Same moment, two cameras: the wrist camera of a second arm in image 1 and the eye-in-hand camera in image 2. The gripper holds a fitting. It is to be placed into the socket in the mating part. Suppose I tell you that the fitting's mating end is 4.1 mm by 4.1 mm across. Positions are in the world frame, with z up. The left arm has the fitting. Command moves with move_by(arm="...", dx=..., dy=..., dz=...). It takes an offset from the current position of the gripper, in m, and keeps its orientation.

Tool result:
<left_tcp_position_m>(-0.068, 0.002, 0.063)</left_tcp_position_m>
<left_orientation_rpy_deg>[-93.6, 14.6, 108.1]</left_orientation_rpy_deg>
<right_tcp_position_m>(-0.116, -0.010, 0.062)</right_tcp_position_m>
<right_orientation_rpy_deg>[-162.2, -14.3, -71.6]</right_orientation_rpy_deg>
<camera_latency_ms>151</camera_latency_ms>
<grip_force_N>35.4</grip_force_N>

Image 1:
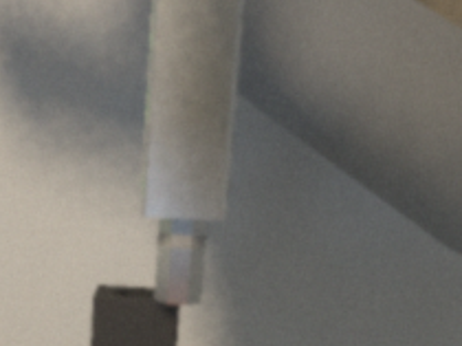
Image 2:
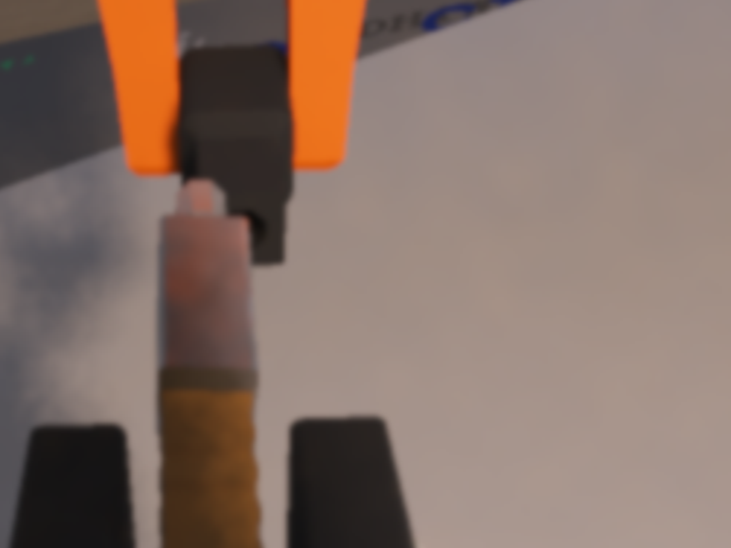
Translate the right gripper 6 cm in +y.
move_by(arm="right", dx=0.000, dy=0.060, dz=0.000)
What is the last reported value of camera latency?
151 ms
